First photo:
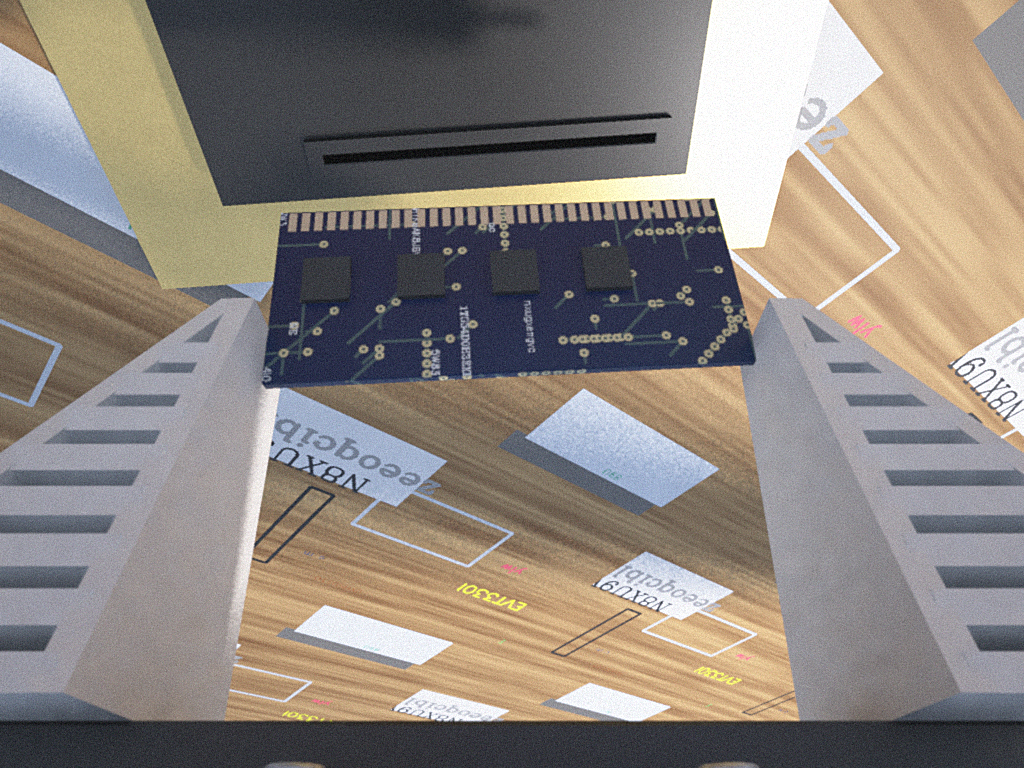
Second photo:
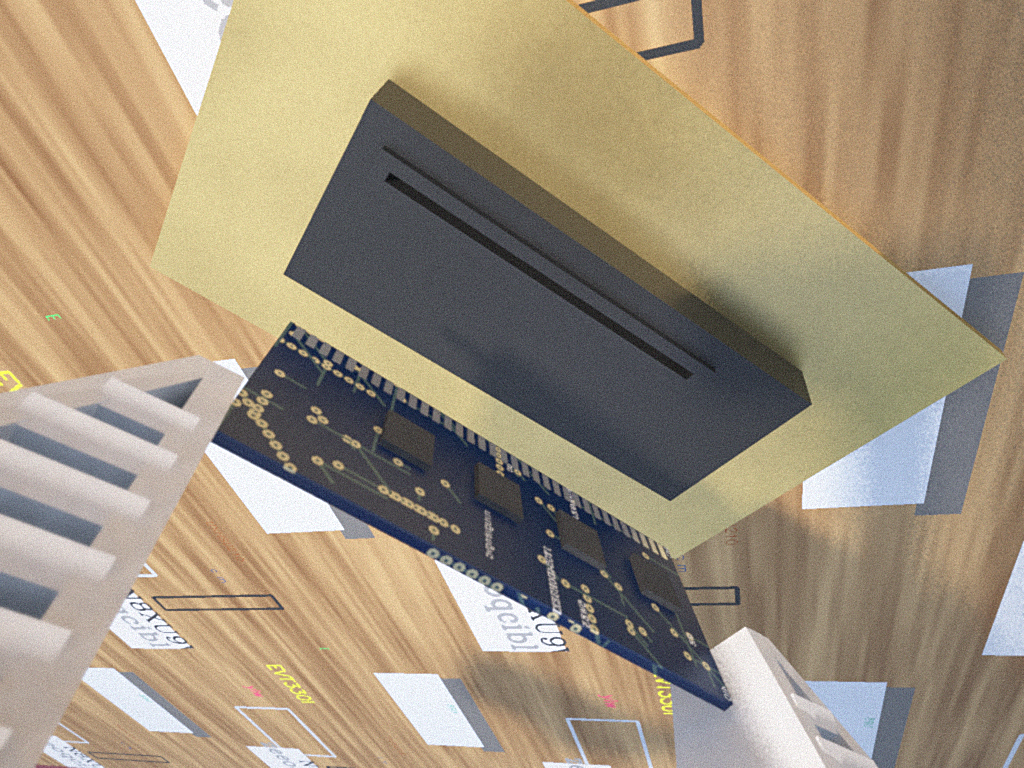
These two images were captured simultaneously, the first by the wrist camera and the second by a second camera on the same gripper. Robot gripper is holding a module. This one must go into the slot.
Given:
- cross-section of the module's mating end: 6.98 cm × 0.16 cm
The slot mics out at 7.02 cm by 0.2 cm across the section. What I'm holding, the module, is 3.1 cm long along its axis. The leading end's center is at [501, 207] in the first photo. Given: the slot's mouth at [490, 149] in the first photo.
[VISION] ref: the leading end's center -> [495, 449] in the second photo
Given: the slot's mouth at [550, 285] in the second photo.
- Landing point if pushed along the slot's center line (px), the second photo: [526, 308]
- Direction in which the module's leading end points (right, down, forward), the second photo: [-0.06, -0.42, 0.90]
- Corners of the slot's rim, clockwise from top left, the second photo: [394, 176], [690, 372], [683, 378], [389, 185]
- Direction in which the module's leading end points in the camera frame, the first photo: [-0.07, -0.89, 0.45]
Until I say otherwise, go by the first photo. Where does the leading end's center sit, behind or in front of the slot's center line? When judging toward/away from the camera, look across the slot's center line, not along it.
In front
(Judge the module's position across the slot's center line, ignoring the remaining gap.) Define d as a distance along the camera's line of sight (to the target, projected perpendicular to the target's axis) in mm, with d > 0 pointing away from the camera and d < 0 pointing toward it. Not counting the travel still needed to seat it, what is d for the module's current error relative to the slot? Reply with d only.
-7
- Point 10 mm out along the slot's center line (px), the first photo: [492, 170]
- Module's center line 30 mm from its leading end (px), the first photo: [514, 371]
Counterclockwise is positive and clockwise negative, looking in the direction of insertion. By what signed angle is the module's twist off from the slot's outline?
-2°
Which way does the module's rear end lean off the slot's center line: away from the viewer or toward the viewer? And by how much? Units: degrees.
Away, 20°
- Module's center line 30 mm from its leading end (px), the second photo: [505, 587]
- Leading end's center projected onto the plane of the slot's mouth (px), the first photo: [490, 114]
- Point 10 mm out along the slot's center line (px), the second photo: [544, 315]
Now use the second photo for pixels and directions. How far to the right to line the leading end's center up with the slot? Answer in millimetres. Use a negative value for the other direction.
+4
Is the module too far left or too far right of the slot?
left
